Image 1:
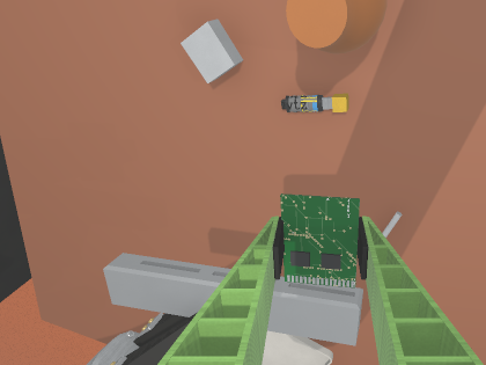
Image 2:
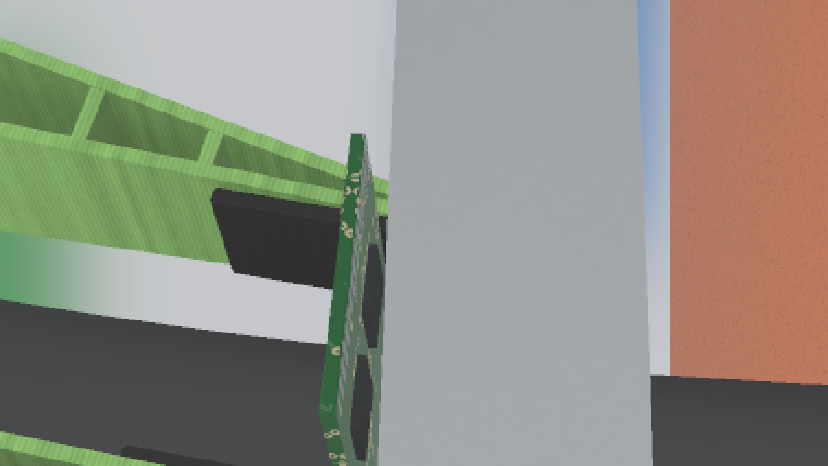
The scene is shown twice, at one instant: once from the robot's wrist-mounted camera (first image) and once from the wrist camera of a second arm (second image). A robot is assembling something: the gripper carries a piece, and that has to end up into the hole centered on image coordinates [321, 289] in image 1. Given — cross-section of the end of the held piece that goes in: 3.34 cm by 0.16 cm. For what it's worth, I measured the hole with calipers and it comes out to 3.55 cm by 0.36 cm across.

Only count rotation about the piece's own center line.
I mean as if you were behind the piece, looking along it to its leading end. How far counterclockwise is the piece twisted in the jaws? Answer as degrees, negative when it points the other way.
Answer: -9

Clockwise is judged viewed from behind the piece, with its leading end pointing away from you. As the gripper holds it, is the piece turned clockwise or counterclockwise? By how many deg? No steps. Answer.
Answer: 9° clockwise

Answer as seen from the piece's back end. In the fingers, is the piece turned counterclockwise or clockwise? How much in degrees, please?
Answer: 9° clockwise
